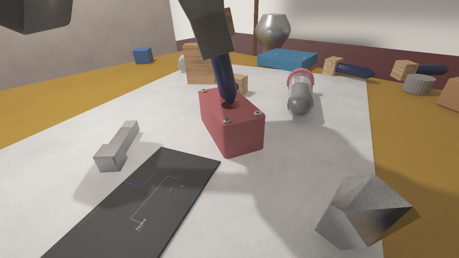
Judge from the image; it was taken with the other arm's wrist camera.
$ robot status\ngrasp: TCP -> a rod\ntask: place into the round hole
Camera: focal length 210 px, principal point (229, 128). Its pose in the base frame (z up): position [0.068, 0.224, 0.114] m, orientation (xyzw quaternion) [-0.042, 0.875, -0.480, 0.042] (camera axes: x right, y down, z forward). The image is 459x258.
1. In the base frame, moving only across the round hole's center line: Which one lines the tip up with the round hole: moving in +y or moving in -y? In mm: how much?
0.5 mm +y

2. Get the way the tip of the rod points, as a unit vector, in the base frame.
[-0.20, -0.01, -0.98]

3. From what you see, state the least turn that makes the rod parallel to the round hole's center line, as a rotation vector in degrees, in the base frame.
[0, -11, 0]

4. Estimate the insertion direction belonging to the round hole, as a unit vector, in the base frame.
[0.00, 0.00, -1.00]

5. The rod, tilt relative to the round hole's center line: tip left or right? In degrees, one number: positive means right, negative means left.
11.2

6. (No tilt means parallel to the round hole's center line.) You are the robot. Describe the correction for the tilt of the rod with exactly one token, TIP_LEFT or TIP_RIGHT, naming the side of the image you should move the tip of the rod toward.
TIP_LEFT
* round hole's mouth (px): (231, 104)
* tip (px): (231, 102)
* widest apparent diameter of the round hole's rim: 20 px
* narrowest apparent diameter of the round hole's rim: 9 px
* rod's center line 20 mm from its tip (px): (225, 81)
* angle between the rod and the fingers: 3.2°
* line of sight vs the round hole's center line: 64.2°
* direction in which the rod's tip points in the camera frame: [0.23, 0.83, 0.51]
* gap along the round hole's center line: 1.5 mm
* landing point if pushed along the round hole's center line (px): (231, 104)
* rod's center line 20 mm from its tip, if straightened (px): (230, 81)
